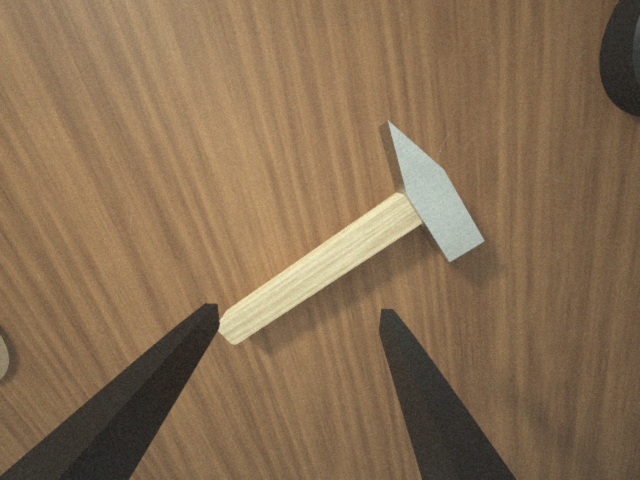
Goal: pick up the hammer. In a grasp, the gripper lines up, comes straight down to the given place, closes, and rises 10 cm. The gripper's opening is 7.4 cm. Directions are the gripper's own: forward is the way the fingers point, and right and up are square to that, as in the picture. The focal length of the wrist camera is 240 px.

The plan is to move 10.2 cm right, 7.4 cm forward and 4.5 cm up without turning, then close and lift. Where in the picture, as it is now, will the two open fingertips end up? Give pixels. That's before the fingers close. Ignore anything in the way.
(402, 200) and (509, 203)

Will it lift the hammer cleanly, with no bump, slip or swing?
No
